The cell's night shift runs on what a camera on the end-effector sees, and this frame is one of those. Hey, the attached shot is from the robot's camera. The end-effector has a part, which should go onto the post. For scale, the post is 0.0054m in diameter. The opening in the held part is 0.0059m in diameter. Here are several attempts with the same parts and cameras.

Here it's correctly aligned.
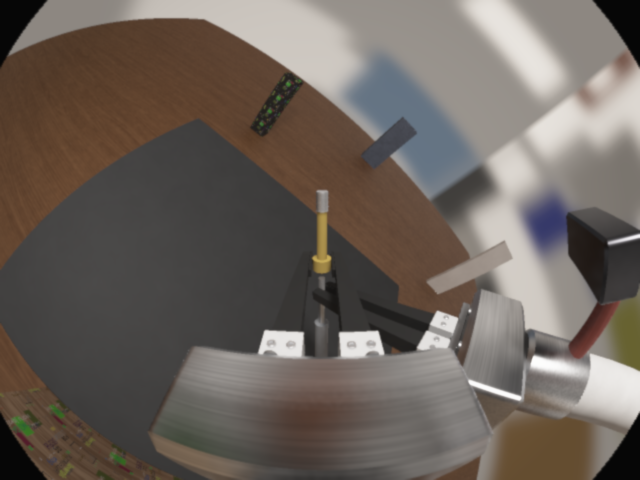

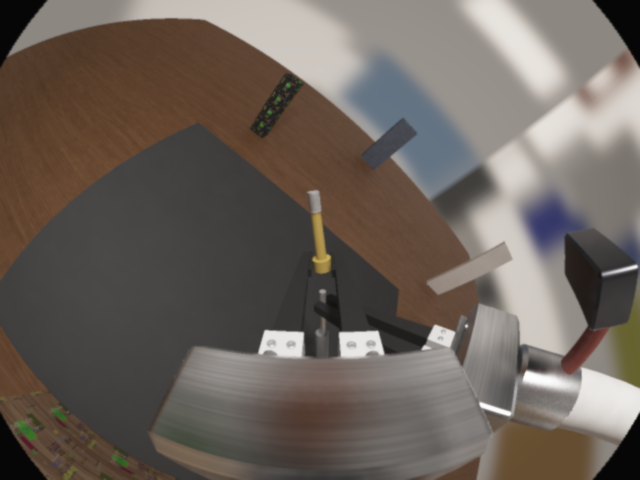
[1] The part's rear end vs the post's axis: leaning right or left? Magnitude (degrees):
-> left, 7°

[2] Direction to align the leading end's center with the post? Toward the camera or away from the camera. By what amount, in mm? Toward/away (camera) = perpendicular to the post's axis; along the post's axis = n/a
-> toward, 2.1 mm
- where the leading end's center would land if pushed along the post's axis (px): (322, 289)

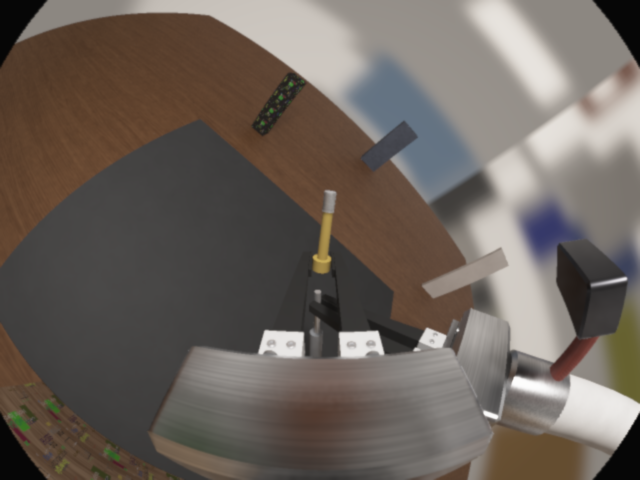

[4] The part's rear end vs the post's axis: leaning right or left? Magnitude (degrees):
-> right, 4°

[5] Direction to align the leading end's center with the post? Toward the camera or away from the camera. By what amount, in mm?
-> away, 0.6 mm
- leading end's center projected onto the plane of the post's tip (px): (319, 292)

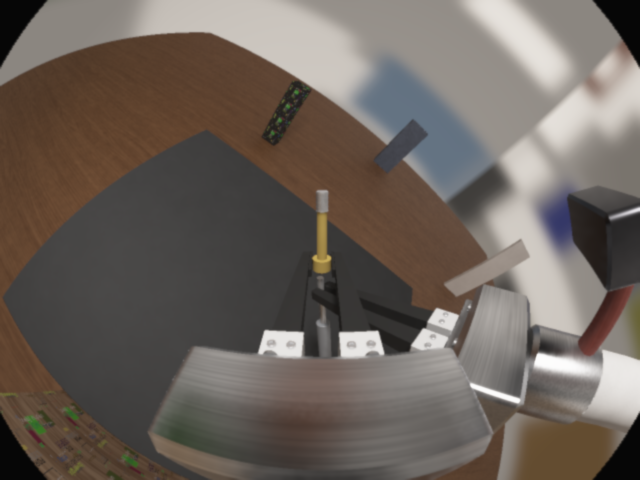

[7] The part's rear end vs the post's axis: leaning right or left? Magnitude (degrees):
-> right, 3°

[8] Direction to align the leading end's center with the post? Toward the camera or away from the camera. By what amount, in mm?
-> away, 1.4 mm
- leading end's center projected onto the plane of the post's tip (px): (322, 278)

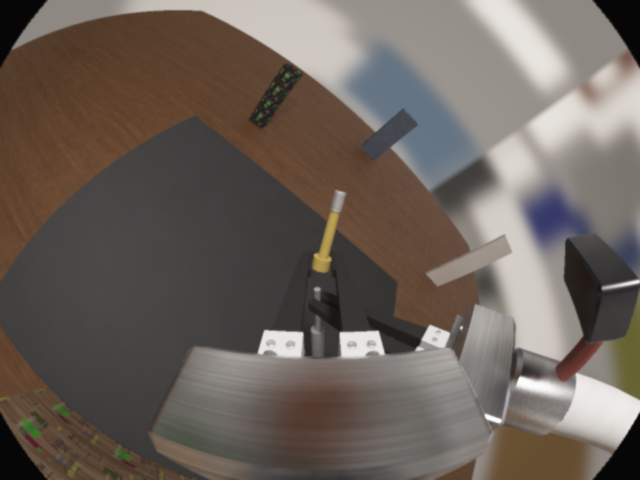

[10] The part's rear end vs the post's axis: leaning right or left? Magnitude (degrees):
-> right, 14°

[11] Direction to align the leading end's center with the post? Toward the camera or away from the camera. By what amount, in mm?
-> toward, 2.4 mm
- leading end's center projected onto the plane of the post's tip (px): (320, 287)
